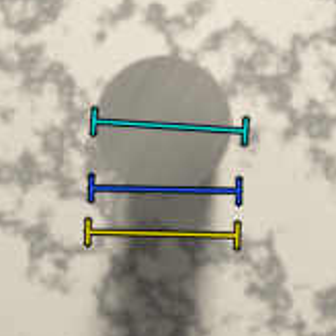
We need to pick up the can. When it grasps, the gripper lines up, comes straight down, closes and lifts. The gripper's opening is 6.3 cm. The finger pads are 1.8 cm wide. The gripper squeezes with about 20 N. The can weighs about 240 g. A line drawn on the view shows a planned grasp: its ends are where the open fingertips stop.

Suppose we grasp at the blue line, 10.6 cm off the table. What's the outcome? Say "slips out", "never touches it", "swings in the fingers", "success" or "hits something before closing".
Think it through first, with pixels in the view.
Open fingertips: (91, 188) and (238, 191)
Way in: clear.
The fingers overlap it by 2.8 cm from their tips.
They meet a corner or a slope.
That's too steep for friction to hold.
Answer: slips out
